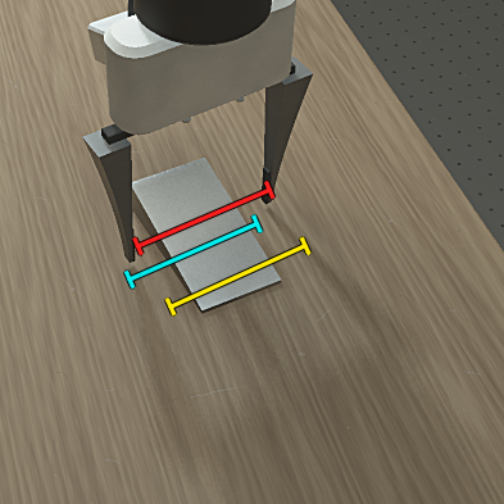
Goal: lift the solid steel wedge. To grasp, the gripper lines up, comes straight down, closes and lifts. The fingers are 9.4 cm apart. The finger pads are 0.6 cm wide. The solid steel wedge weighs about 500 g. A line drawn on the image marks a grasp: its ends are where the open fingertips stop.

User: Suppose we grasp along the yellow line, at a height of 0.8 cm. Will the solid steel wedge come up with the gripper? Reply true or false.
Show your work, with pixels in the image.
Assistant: Open fingertips: [170, 306] and [305, 245]
Way in: clear.
Between the pads: nothing. They close 0.2 cm short of it.
Answer: false
